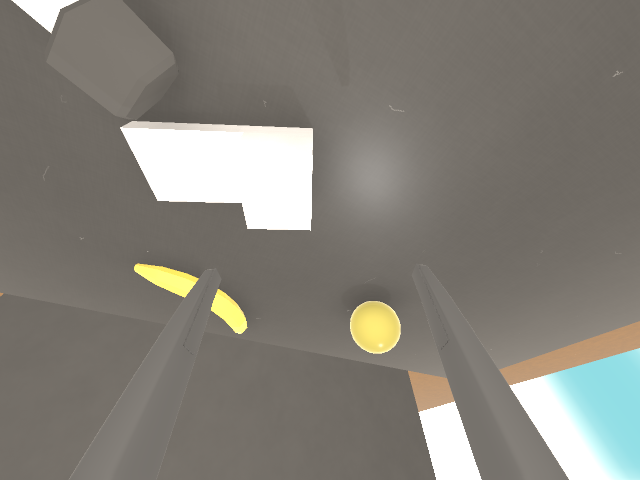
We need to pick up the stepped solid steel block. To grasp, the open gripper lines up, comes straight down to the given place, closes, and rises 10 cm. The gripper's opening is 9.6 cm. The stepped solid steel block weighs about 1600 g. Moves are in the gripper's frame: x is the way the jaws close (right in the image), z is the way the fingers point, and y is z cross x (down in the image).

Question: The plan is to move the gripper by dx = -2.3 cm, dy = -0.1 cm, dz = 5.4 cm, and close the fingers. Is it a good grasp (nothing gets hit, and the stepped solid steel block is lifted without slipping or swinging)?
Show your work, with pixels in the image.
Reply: Open fingertips: (207, 208) and (354, 205)
Their height above the table: 5.6 cm
Way in: clear.
Between the pads: nothing. They close 0.9 cm short of it.
Answer: No

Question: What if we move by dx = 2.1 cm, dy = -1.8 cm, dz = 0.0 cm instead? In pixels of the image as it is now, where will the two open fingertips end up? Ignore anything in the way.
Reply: (254, 246) and (472, 242)

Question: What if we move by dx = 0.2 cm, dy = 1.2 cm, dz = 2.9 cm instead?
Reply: (242, 249) and (397, 245)

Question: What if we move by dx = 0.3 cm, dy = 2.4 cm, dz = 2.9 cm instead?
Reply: (248, 261) and (395, 258)

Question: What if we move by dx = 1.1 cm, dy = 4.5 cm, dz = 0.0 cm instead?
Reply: (259, 318) and (412, 315)

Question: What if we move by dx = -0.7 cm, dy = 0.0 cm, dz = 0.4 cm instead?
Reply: (207, 267) and (396, 263)

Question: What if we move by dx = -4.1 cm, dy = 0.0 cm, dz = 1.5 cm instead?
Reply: (151, 252) and (329, 249)

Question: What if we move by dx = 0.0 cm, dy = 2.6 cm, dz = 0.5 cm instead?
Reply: (235, 294) and (399, 290)

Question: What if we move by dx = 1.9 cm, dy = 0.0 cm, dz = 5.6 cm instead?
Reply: (273, 206) and (416, 203)
